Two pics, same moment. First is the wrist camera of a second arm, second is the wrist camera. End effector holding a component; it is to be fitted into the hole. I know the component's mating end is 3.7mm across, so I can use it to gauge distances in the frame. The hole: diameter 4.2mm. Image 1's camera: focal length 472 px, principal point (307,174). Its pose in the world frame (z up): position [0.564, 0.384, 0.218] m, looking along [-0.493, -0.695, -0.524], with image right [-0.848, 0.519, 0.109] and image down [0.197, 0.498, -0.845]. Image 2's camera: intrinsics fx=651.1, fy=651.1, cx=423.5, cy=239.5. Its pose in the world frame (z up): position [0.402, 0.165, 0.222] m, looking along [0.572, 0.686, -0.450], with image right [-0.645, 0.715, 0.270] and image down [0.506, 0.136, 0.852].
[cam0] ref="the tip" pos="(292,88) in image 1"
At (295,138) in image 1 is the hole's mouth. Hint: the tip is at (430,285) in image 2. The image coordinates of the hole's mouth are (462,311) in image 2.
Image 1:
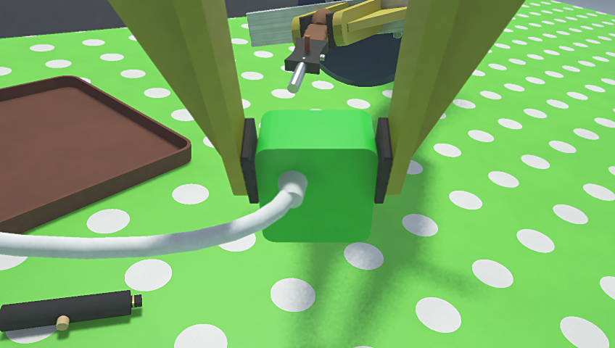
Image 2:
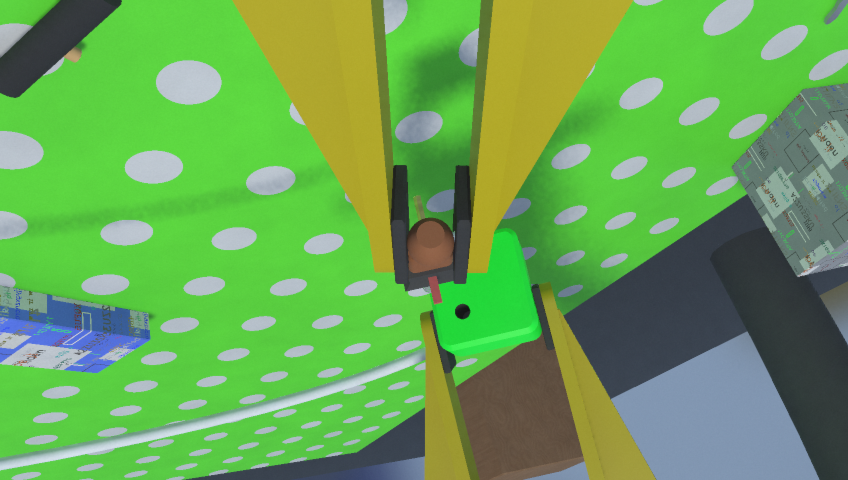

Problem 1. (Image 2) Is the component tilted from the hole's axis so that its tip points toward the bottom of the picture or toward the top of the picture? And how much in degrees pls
up, 2.8°

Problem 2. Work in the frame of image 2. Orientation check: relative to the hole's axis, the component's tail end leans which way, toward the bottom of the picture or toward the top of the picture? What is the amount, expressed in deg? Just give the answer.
down, 2.8°

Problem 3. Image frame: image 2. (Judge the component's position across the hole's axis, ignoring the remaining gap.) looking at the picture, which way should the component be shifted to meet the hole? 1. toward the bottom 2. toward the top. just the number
1

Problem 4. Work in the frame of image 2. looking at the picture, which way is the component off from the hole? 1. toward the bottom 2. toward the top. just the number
2

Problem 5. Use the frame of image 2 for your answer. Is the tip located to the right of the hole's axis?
no

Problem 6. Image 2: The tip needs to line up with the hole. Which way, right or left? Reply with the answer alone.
right

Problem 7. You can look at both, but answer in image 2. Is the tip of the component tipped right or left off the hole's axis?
left
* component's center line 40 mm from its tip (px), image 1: (319,26)
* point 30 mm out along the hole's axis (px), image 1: (298,81)
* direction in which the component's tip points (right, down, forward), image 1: [-0.22, 0.69, -0.69]
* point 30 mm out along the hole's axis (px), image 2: (438,290)
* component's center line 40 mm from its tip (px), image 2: (430,248)
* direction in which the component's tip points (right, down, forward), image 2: [0.01, 0.22, 0.98]
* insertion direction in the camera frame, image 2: [0.23, 0.26, 0.94]
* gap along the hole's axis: 0.0290 m
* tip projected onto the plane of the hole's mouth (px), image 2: (454,306)
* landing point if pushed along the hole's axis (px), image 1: (288,144)
